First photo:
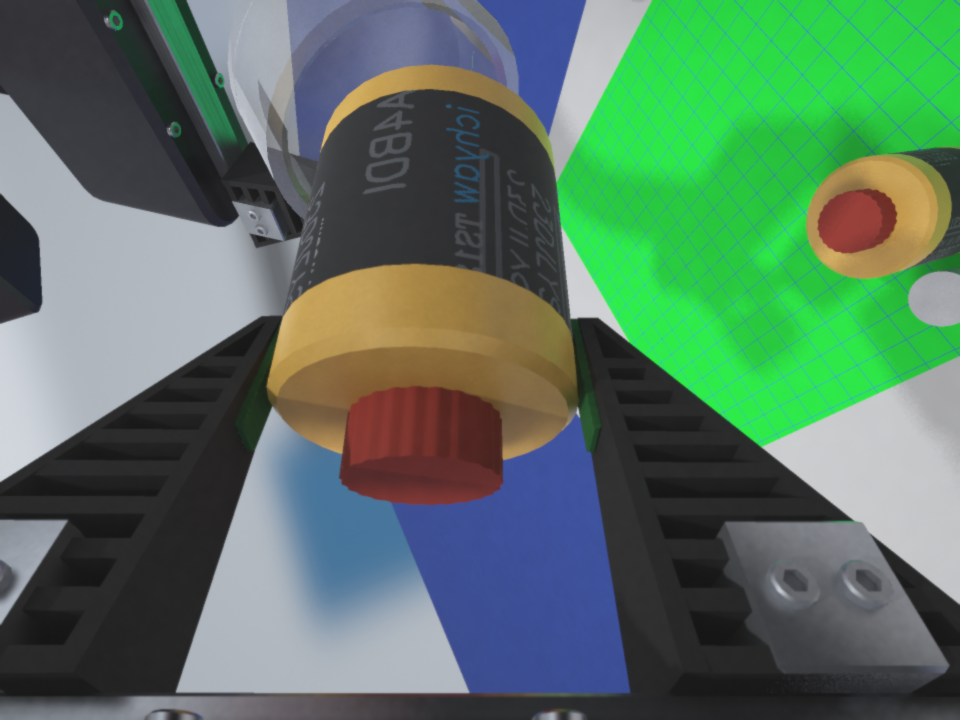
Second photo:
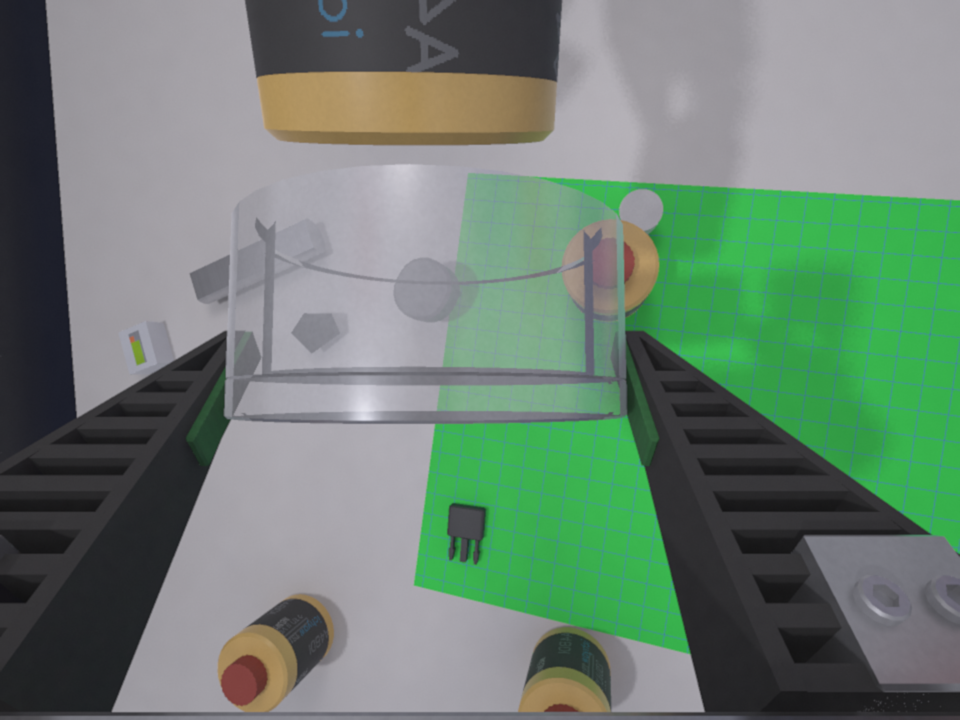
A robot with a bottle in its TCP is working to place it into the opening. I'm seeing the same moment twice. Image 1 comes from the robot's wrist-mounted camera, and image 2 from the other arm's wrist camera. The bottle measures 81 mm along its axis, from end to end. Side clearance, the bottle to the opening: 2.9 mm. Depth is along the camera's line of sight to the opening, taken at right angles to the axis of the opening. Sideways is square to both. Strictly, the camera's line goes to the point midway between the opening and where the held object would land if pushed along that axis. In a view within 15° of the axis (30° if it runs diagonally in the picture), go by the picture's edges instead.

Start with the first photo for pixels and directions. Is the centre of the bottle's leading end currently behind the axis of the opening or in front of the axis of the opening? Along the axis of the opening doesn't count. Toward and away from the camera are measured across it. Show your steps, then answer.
The first photo: leading end at (439, 171), opening at (404, 136)
The second photo: leading end at (413, 138), opening at (433, 245)
Let g be the gap along the axis, d the offset away from the first photo's camera, and s the offset to the right in the first photo
s ≈ 1.9 mm
In the first photo it looks 11.7 mm out along the axis: 0.65 g + 0.76 d - 0.01 s = 11.7
In the second photo it looks 21.4 mm out along the axis: 0.96 g - 0.1 d - 0.26 s = 21.4
Solving: g = 22.4 mm, d = -3.8 mm
Final answer: In front

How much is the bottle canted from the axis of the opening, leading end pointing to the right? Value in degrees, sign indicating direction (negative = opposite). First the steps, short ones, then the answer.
Leading end at (439, 171)
50 mm back along its center line: (430, 337)
If it were straight, that would be at (546, 312)
The difference has a component of 105.1 px to the left
At about 4.78 px/mm, that's 105.1 / 4.78 = 22.0 mm
Its back end leans asin(22.0 / 50) = 26° that way, so its leading end points to the right
Final answer: 26
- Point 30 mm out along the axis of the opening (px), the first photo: (453, 203)
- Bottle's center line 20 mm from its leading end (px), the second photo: (409, 25)
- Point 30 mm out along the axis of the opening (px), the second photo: (434, 103)
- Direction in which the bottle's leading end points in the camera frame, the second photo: [-0.01, 0.91, 0.42]
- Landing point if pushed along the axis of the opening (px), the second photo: (412, 245)
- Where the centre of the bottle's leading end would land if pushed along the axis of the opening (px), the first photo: (402, 122)

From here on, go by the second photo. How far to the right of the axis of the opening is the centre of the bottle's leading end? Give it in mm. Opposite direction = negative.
-4.2

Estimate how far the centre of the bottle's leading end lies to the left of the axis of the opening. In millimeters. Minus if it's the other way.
4.2

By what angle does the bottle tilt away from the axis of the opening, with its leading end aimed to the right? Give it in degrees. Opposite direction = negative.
3

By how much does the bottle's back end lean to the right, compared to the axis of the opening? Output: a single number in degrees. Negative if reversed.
-3
